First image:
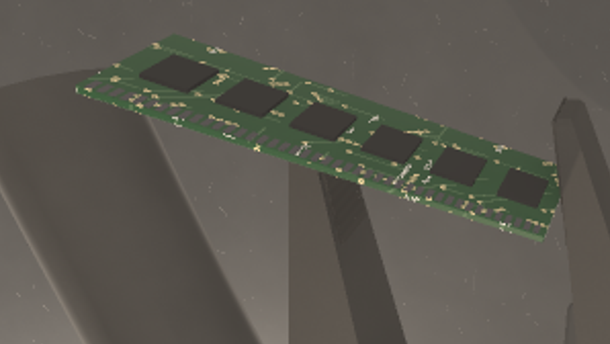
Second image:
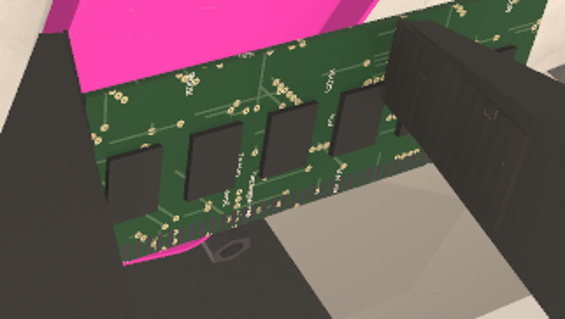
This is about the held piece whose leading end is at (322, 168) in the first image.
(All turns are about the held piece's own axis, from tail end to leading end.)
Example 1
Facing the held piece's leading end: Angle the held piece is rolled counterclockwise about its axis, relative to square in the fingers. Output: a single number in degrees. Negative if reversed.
-21

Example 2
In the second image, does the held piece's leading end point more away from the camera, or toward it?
Away
